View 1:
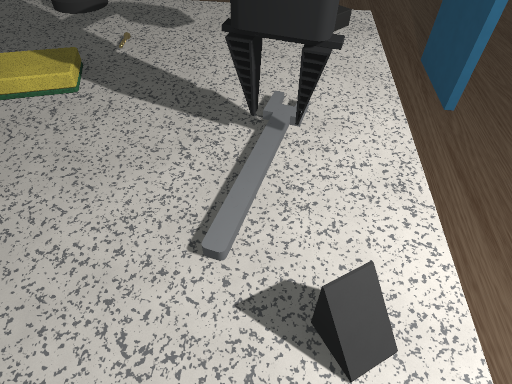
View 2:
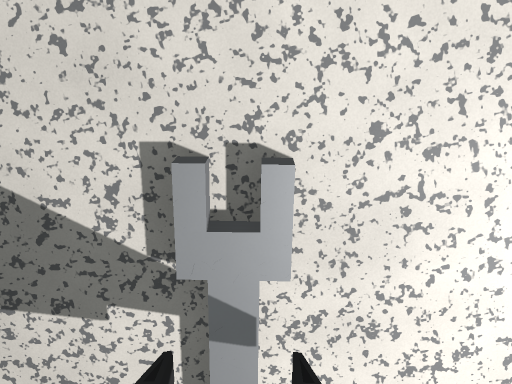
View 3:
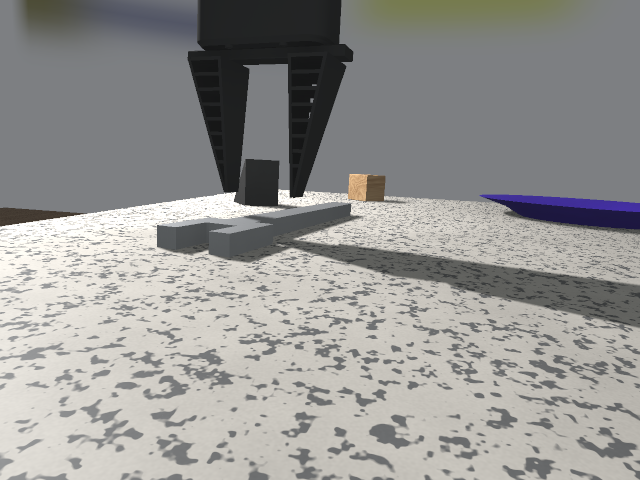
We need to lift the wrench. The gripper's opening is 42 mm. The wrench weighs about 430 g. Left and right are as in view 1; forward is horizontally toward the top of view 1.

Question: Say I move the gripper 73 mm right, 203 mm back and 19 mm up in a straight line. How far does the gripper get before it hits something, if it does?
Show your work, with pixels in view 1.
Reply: Path of the gripper's tip: (275, 116) to (423, 300)
Height above the table: 25 mm to 44 mm
After 195 mm, a finger hits the wedge at (364, 264).
Answer: About 195 mm
